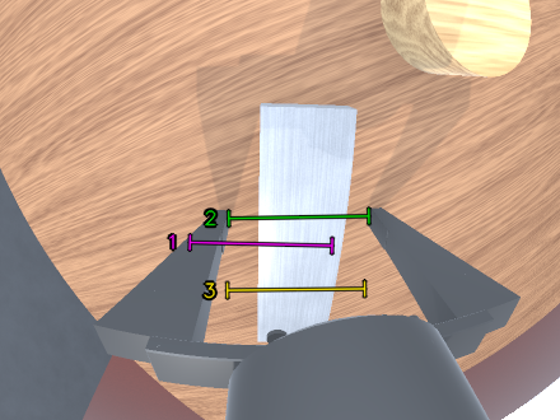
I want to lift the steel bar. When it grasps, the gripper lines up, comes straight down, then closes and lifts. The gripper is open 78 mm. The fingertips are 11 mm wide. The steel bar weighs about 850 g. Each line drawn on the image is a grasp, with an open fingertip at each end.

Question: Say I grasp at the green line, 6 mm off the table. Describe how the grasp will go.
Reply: It's held firmly, and lifts cleanly.
